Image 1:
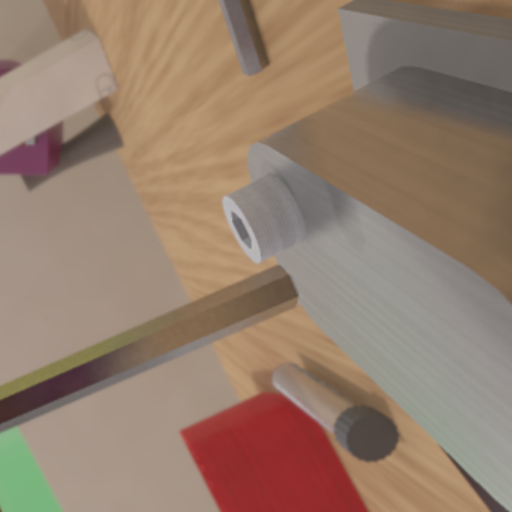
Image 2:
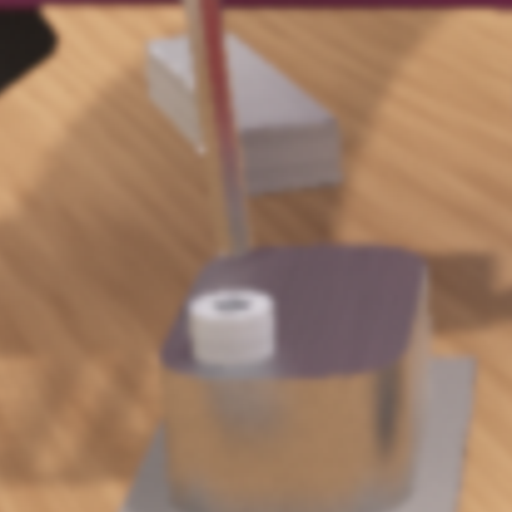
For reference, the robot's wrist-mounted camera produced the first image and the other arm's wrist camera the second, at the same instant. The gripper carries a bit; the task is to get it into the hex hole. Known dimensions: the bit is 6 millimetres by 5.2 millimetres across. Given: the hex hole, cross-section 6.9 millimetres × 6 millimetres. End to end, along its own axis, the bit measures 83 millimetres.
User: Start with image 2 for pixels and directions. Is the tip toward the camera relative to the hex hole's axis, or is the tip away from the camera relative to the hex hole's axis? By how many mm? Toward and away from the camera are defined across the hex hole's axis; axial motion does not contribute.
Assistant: 20.1 mm away
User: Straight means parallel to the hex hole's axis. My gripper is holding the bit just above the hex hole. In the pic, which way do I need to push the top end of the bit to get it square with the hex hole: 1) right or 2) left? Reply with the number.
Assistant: 1
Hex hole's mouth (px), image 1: (241, 229)
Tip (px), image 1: (289, 284)
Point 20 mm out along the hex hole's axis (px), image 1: (125, 288)
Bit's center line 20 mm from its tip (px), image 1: (145, 346)
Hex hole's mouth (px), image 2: (230, 305)
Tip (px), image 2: (234, 251)
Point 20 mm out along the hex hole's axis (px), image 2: (221, 173)
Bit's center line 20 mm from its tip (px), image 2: (218, 126)
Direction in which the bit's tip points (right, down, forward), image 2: [0.14, 0.96, 0.24]
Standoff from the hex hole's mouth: 1.9 mm
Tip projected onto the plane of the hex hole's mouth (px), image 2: (235, 263)
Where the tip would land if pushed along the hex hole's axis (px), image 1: (304, 277)
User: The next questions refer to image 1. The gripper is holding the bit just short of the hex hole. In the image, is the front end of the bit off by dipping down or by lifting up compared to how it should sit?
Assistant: down
